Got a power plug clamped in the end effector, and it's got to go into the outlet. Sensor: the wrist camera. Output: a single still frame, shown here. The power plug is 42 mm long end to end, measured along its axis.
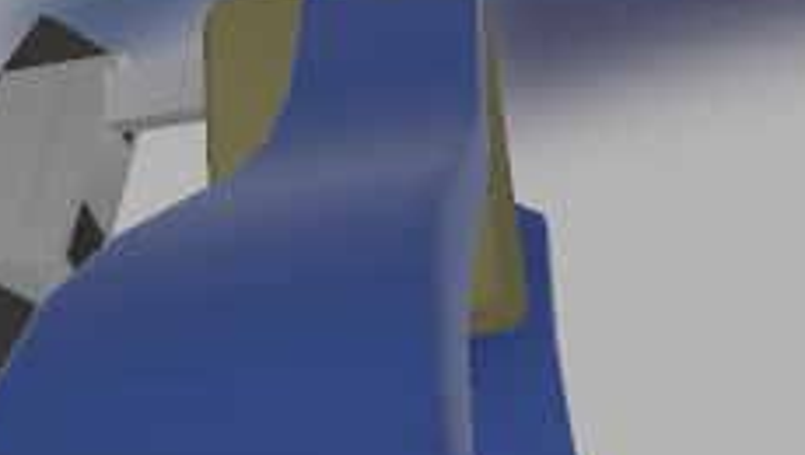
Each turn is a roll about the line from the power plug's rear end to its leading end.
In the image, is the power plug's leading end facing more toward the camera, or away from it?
Away
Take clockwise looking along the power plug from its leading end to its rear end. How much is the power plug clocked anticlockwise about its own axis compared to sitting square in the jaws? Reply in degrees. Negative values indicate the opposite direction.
-29.1
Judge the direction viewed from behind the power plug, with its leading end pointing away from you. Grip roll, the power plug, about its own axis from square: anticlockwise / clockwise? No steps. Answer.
Anticlockwise
